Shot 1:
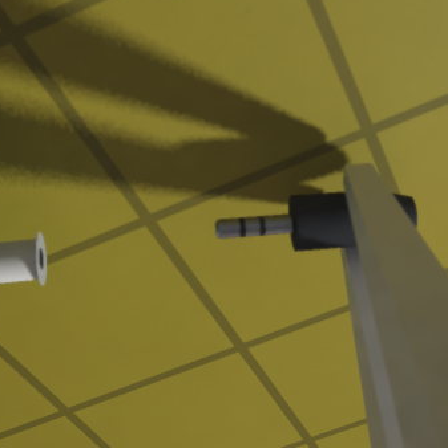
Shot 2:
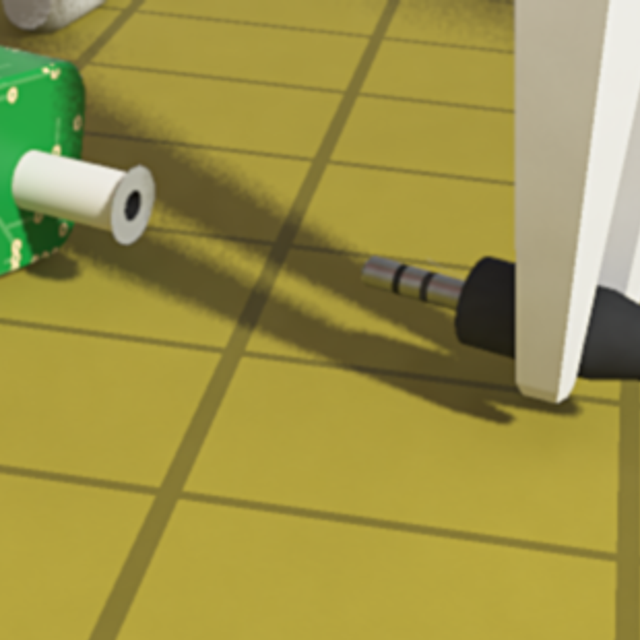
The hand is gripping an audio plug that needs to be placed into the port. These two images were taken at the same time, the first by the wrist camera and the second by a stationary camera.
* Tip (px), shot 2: (367, 269)
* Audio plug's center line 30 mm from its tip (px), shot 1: (379, 216)

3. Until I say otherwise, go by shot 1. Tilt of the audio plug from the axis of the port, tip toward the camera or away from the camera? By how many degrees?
Toward, 2°

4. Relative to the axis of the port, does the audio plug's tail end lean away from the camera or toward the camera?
Away
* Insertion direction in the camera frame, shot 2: [-0.82, -0.29, 0.50]
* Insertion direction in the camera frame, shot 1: [-0.99, 0.08, -0.09]

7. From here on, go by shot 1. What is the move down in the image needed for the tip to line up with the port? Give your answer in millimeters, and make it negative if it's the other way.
2
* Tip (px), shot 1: (215, 229)
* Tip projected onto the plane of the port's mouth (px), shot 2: (140, 212)
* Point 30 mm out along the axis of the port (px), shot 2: (356, 261)
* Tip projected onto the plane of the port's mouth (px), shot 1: (39, 245)

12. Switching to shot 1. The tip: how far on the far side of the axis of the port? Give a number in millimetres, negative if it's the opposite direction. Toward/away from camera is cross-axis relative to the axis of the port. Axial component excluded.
0
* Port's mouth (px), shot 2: (132, 205)
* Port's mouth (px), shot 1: (40, 258)
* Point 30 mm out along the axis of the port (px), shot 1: (213, 242)

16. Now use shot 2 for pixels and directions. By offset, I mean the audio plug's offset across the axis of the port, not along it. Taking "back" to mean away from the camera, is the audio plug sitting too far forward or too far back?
too far back
